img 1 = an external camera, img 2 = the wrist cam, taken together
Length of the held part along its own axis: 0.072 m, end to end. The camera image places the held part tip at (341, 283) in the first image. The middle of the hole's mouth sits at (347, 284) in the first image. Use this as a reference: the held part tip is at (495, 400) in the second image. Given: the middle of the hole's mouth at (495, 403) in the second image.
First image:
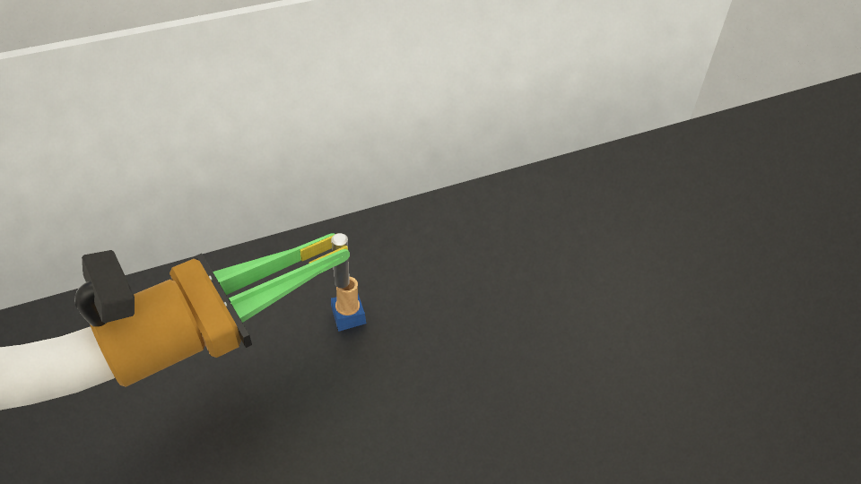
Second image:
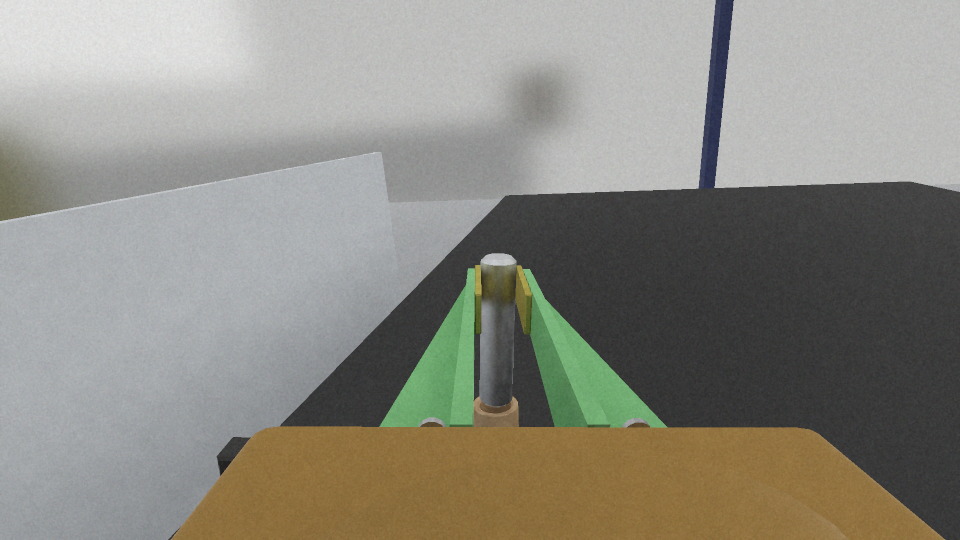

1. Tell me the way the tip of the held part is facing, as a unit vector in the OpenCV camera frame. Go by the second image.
[-0.01, 0.96, 0.27]
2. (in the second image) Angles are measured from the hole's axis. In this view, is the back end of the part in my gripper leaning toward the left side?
No
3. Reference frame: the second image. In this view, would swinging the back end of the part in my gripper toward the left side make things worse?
No
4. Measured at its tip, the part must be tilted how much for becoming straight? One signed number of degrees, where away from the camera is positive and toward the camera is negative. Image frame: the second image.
-2°
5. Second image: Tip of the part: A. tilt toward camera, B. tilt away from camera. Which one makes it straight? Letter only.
A
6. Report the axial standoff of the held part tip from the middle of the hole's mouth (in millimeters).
5.2 mm
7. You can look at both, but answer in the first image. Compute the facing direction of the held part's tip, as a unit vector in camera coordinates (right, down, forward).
[-0.07, 0.66, 0.75]
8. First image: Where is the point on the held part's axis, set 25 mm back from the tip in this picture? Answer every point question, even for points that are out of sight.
(341, 268)
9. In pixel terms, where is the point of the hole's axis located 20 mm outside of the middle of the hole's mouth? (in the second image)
(493, 366)
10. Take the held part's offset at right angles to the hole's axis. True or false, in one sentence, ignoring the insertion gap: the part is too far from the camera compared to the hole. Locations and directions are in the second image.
False, it is not too far from the camera.
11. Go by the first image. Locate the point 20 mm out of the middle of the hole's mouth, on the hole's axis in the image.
(346, 271)
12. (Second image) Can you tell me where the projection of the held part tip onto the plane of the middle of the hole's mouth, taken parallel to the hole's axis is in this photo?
(496, 410)
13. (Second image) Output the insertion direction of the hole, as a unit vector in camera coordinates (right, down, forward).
[0.05, 0.97, 0.23]
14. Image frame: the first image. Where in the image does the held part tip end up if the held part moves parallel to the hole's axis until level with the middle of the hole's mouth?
(342, 286)
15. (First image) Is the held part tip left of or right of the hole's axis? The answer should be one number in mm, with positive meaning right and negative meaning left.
-5.5
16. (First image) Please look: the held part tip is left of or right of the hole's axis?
Left
